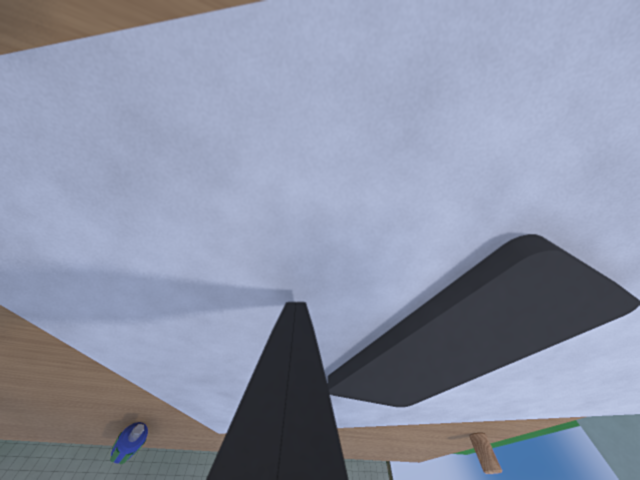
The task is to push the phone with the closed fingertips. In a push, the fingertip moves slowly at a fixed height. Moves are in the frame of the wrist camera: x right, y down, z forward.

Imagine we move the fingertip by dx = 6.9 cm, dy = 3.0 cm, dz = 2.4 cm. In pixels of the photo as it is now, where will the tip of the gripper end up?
(422, 346)

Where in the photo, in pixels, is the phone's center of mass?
(442, 352)

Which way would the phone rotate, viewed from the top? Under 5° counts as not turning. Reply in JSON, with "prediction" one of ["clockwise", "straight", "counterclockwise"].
{"prediction": "straight"}
